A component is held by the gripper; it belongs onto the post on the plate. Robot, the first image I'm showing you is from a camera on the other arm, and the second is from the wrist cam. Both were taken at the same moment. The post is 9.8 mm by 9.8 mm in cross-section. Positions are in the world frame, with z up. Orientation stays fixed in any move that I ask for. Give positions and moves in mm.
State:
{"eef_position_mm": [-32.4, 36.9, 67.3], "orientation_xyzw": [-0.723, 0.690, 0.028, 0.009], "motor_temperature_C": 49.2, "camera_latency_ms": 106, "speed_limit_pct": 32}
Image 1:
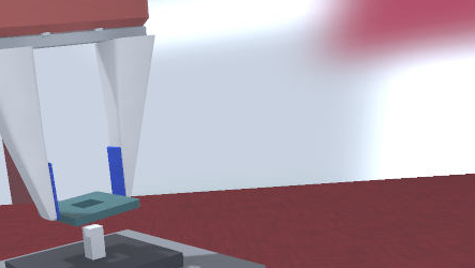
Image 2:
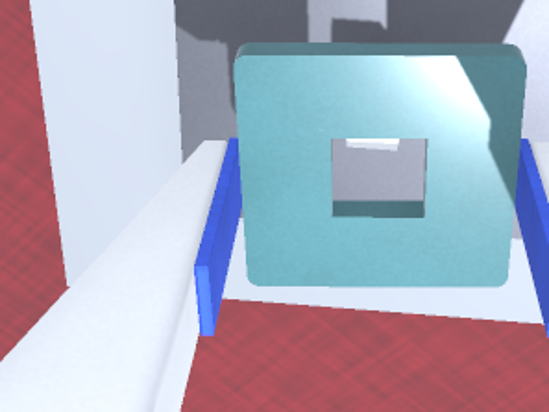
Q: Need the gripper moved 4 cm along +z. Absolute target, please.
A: [-32.4, 36.9, 107.3]
